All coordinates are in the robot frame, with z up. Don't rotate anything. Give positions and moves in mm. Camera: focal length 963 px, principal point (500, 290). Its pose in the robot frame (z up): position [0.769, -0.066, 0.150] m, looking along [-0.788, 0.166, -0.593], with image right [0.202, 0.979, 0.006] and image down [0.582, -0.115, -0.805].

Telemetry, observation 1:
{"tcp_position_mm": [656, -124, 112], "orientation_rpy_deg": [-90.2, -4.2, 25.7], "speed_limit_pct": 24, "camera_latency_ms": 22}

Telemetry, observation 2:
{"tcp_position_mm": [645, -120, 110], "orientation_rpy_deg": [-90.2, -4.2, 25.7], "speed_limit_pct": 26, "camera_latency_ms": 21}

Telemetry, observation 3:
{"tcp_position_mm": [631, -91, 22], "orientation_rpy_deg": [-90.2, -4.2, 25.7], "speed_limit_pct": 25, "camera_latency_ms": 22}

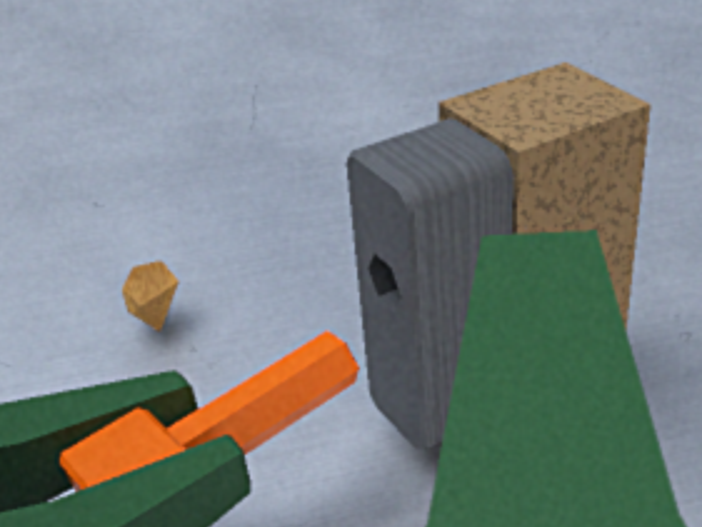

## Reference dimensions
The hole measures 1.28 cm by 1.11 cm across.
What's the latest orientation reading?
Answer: [-90.2, -4.2, 25.7]
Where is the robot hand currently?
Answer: [631, -91, 22]
